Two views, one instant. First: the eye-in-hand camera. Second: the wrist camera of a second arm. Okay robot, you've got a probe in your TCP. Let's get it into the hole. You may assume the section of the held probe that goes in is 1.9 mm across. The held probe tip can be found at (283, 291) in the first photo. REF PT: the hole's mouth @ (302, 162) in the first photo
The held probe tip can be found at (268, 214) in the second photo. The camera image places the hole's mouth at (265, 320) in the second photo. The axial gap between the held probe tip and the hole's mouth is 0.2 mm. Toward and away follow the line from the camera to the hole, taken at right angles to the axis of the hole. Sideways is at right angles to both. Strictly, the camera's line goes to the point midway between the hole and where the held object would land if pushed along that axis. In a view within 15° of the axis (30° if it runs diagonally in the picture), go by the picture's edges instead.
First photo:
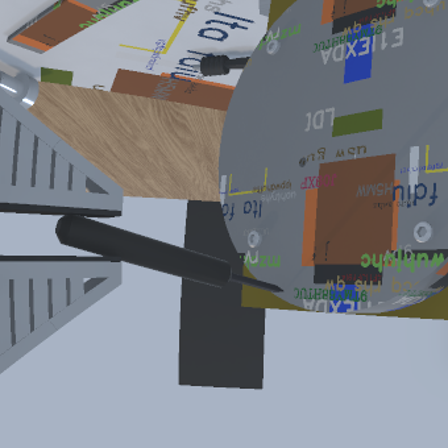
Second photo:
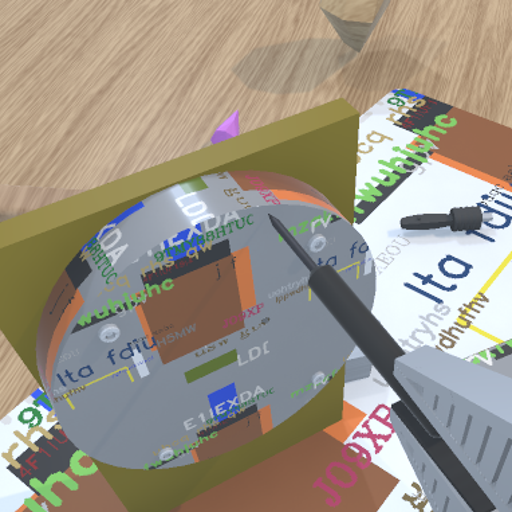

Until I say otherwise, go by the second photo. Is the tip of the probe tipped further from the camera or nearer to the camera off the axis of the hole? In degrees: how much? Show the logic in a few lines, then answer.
If it were straight, the probe would be seen about 46° from end-on
It's seen about 56° from end-on
Its back end leans 56 - 46 = 10° further from the camera, so its tip points nearer to the camera
Final answer: Nearer, 10 deg
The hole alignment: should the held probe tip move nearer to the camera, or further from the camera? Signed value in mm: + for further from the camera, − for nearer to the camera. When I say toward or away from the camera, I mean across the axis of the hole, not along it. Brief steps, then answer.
The second photo: tip at (268, 214), hole at (265, 320)
The first photo: tip at (283, 291), hole at (302, 162)
Let g be the gap along the axis, d the offset away from the second photo's camera, and s the offset to the right in the second photo
s ≈ 15.9 mm
In the second photo it looks -17.9 mm out along the axis: 0.8 g + 0.6 d - 0.04 s = -17.9
In the first photo it looks 32.3 mm across the axis (down is positive): -0.75 d + 0.66 s = 32.3
Solving: g = 0.2 mm, d = -29.1 mm
Final answer: 29.1
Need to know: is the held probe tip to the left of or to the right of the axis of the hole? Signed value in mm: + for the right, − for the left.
15.9
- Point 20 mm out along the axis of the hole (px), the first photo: (244, 144)
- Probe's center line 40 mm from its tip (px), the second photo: (381, 350)
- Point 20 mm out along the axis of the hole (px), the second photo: (304, 374)
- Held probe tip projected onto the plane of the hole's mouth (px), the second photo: (268, 213)
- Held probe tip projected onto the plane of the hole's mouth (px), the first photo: (284, 291)
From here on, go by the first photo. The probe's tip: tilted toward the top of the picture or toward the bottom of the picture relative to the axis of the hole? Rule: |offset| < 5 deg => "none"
Down
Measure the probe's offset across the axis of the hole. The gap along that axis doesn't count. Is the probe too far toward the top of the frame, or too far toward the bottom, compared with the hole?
Too far toward the bottom
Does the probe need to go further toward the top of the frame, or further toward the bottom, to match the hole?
Further toward the top
